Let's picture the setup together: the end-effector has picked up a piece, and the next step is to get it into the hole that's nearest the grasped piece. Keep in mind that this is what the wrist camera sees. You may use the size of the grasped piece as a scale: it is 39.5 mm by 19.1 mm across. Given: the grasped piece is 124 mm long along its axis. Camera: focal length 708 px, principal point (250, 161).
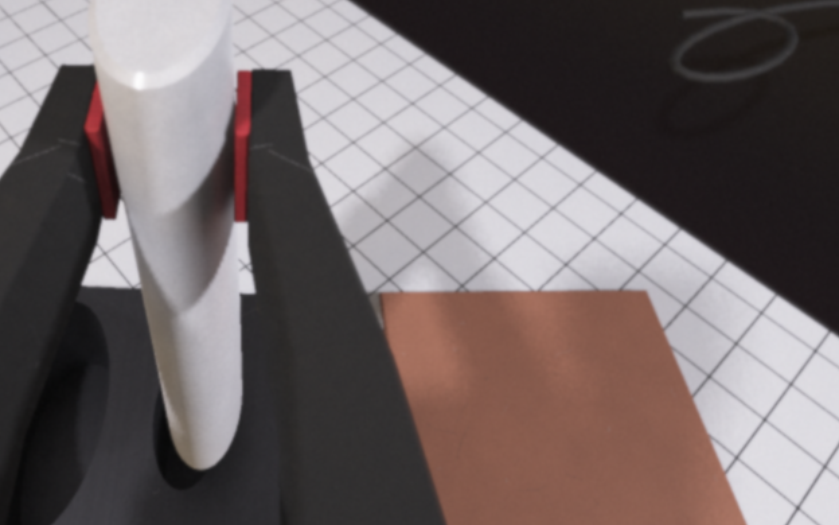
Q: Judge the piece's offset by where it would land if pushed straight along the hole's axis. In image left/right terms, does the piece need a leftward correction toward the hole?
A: Yes
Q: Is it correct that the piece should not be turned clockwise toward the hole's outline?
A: No
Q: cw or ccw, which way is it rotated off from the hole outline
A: ccw
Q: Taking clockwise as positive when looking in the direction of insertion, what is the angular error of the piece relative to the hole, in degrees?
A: -2°
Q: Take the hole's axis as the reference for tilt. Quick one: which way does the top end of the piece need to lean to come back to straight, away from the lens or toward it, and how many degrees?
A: Toward the lens, 3°
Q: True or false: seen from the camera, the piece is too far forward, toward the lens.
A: True
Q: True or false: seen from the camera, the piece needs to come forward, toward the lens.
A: False
